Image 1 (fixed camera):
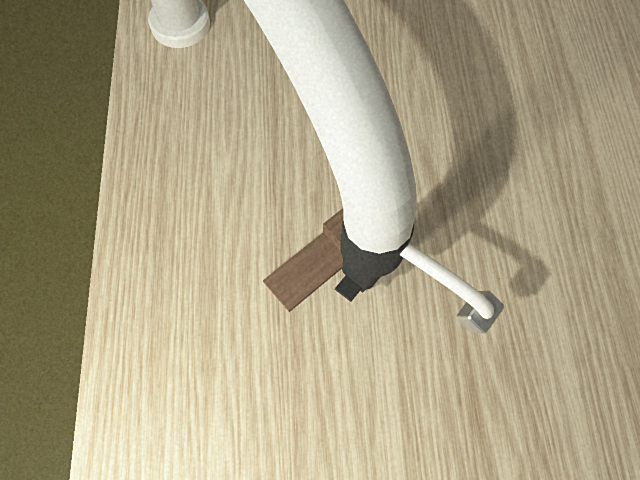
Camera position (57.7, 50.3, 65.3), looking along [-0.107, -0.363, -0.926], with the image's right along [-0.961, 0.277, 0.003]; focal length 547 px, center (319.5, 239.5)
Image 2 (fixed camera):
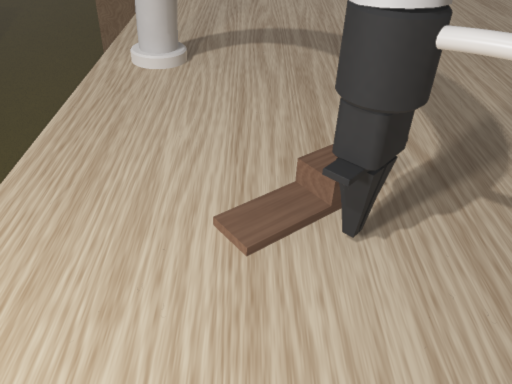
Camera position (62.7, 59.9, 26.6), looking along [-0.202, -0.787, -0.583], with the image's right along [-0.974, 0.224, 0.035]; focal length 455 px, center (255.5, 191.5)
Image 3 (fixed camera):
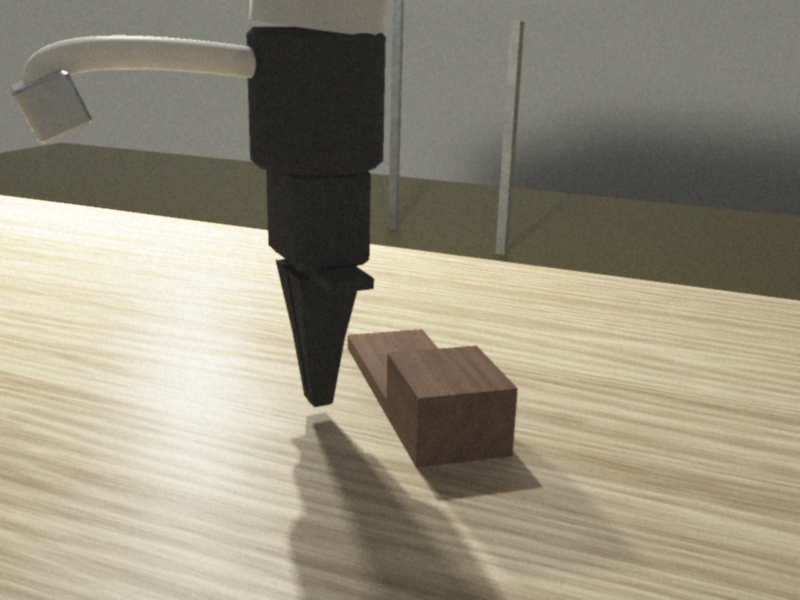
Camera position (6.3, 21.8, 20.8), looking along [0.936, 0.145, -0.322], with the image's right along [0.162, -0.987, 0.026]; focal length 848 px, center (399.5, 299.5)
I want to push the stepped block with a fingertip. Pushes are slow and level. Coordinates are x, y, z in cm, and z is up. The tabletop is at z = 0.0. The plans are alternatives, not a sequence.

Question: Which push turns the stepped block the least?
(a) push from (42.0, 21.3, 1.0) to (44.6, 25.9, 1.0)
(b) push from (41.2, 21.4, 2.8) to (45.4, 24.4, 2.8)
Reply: (b)

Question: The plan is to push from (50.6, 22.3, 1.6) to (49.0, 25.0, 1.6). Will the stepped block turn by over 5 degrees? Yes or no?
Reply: No

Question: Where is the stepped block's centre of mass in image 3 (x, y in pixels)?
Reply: (433, 390)

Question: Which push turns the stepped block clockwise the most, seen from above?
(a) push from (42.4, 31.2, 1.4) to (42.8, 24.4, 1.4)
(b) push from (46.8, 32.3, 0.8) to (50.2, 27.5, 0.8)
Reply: (b)

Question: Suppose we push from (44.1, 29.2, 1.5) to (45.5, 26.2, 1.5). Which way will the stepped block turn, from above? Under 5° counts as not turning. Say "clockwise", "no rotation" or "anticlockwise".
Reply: anticlockwise

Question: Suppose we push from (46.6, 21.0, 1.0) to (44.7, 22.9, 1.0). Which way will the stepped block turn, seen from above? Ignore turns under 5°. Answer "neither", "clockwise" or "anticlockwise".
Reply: clockwise

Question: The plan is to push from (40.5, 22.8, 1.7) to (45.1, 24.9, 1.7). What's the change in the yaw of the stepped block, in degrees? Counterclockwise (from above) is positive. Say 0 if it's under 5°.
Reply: 0
